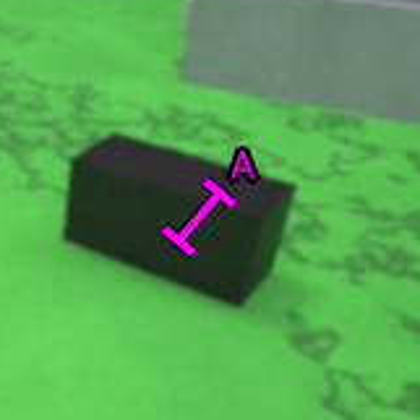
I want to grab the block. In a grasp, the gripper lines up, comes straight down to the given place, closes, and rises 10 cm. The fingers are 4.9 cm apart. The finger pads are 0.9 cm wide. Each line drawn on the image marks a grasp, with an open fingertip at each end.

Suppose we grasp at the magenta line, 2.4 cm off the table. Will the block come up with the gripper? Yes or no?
Yes
